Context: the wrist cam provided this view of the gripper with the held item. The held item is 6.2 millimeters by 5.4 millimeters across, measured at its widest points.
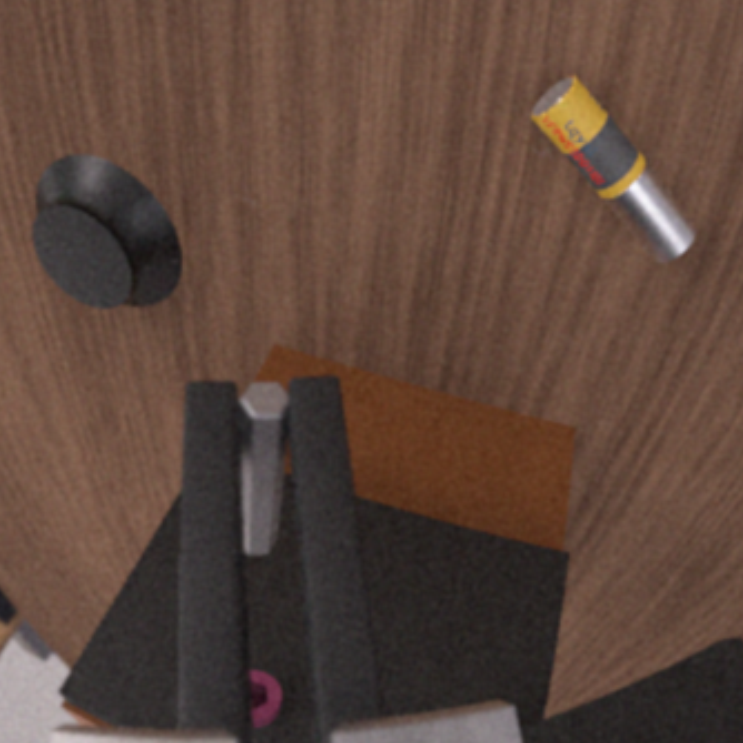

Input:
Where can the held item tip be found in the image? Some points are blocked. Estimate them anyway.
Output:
[257, 540]

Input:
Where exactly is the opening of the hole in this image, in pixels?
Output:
[254, 695]

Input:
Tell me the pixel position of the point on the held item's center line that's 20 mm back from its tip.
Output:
[261, 480]

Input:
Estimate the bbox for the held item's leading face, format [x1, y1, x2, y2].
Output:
[239, 526, 275, 555]

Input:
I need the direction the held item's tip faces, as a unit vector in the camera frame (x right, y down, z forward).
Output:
[-0.07, 0.78, 0.62]

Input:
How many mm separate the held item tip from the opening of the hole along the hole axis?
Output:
Hard to tell when looking along the axis: probably 34 to 49 mm. A side view would settle it.

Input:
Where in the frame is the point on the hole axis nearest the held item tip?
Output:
[254, 625]

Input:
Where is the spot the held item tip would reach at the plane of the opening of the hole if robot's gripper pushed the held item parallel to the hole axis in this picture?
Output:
[256, 630]

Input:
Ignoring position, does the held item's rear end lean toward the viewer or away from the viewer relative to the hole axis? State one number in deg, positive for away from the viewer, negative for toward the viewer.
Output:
-2.8

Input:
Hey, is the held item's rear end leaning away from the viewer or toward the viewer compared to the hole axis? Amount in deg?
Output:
Toward, 2.8°

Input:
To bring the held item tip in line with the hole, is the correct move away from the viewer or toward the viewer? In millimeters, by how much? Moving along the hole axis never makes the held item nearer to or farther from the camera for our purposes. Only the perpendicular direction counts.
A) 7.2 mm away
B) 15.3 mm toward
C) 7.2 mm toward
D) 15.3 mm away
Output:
B

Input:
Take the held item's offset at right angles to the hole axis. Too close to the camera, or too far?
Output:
Too far.

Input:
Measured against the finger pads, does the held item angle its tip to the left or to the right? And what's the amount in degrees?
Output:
Left, 3.7°
